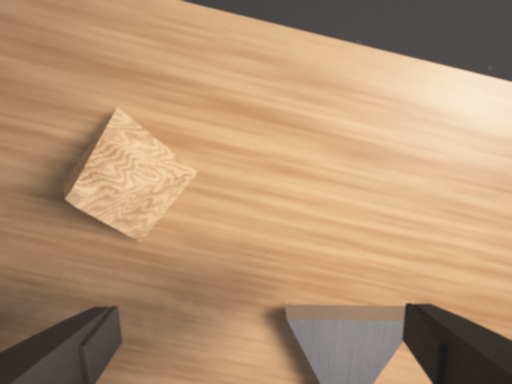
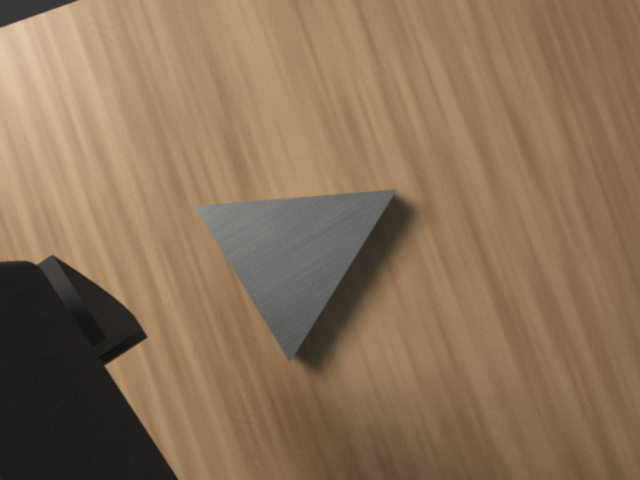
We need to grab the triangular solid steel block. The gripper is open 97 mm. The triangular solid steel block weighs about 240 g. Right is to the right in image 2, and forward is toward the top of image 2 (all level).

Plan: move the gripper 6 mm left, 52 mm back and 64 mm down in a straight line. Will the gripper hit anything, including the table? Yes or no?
Yes
